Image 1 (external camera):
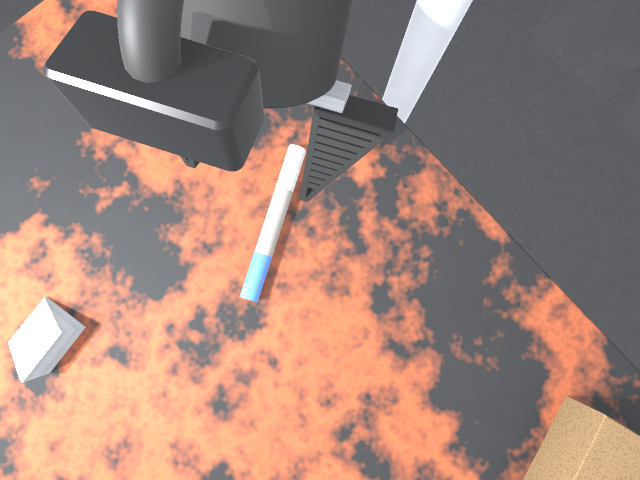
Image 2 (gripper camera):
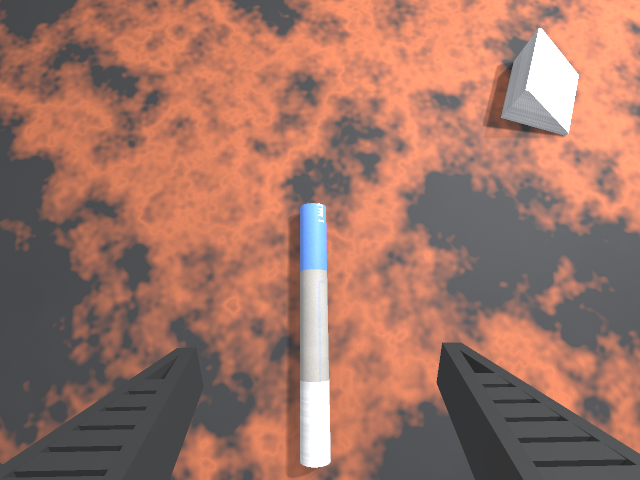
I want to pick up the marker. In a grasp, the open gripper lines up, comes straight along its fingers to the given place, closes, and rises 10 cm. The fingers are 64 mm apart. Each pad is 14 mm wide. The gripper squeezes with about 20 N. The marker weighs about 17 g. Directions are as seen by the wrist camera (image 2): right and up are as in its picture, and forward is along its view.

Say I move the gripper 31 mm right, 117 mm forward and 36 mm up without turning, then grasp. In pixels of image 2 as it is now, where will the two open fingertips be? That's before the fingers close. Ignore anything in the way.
(318, 236) and (422, 234)

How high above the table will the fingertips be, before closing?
6 mm

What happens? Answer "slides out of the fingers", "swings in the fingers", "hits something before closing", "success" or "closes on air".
hits something before closing

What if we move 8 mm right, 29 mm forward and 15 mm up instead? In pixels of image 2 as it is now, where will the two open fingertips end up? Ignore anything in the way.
(251, 292) and (431, 289)

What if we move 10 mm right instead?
(239, 367) and (478, 363)

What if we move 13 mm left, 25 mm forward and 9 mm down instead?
(188, 364) and (375, 361)

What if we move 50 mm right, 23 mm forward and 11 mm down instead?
(374, 373) and (564, 369)
